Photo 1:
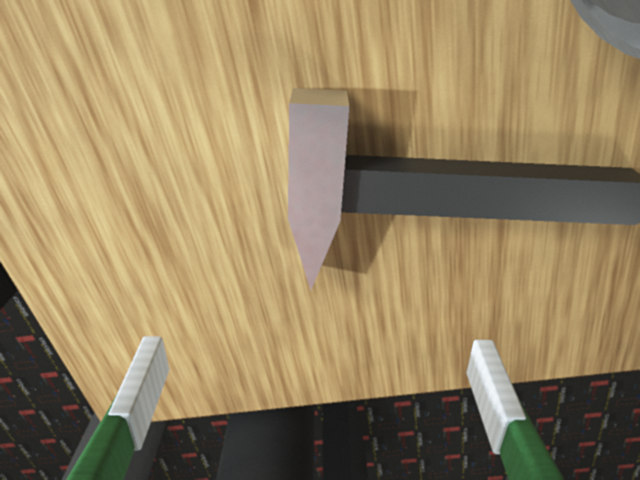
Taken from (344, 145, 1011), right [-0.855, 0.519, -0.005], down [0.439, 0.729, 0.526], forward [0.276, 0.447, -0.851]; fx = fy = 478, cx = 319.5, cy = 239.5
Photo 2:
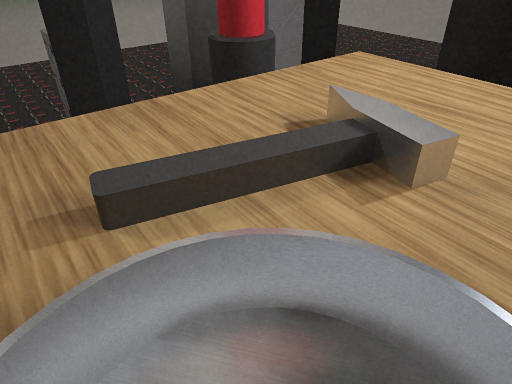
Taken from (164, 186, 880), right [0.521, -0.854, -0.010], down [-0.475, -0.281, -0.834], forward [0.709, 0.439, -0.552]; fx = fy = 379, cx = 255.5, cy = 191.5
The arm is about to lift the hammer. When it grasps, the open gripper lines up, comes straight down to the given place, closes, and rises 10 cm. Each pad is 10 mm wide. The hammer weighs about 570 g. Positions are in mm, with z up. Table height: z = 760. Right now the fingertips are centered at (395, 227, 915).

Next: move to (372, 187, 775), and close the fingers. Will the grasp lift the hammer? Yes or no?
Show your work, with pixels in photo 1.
Open fingertips: (230, 68) and (407, 70)
Their height above the table: 15 mm
Way in: clear.
Between the pads: nothing. They close 7 mm to the side of it.
Answer: No
